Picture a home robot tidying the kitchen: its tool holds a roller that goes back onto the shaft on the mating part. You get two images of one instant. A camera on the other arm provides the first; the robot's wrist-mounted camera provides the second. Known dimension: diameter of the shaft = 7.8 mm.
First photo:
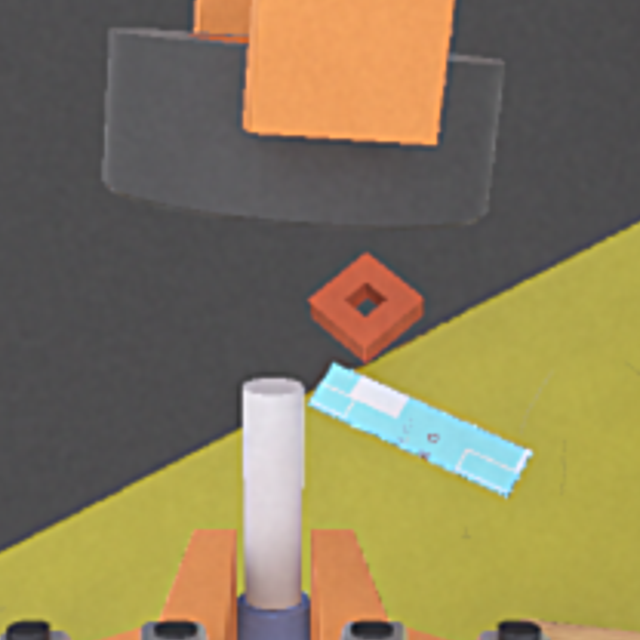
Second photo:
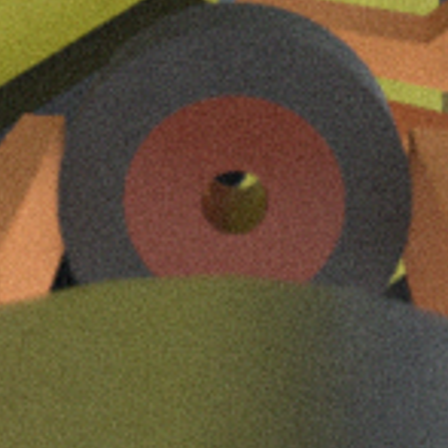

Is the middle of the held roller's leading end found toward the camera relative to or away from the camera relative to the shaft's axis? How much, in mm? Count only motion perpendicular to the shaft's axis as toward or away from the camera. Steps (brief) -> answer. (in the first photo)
The first photo: leading end at [294, 198], shaft at [272, 386]
The second photo: leading end at [236, 158], shaft at [234, 115]
Let g be the gap along the axis, d the offset away from the first photo's camera, and s the offset to the right in the first photo
s ≈ 2.9 mm
In the first photo it looks 23.5 mm out along the axis: 0.96 g + 0.28 d = 23.5
In the second photo it looks 0.6 mm across the axis (right is positive): -0.99 d + 0.14 s = 0.6
Solving: g = 24.5 mm, d = -0.2 mm
So: 0.2 mm toward
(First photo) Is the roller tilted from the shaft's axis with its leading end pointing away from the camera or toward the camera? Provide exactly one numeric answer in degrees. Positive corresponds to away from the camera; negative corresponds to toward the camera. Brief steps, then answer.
If it were straight, the roller would be seen about 82° from end-on
It's seen about 82° from end-on
Its tail end leans 82 - 82 = 0°
So: 0
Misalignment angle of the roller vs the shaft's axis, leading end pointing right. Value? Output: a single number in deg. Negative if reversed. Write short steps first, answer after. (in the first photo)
Leading end at [294, 198]
10 mm back along its center line: [301, 117]
If it were straight, that would be at [294, 116]
The difference has a component of 6.8 px right
At about 8.14 px/mm, that's 6.8 / 8.14 = 0.8 mm
Its tail end leans asin(0.8 / 10) = 5° that way, so its leading end points left
So: -5
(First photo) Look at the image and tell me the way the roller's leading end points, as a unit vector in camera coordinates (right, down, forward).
[-0.08, 0.96, 0.26]
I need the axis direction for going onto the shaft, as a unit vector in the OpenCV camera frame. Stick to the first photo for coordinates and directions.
[0.00, 0.96, 0.27]
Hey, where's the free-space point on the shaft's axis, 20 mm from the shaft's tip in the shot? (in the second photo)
[231, 163]
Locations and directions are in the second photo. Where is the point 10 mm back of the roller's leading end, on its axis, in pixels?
[235, 181]
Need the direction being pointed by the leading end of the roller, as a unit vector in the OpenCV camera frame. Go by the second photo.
[0.00, -0.17, 0.99]
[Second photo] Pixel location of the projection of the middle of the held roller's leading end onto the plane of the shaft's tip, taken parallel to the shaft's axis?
[239, 99]
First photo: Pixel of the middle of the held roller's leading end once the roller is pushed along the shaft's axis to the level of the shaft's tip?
[294, 386]
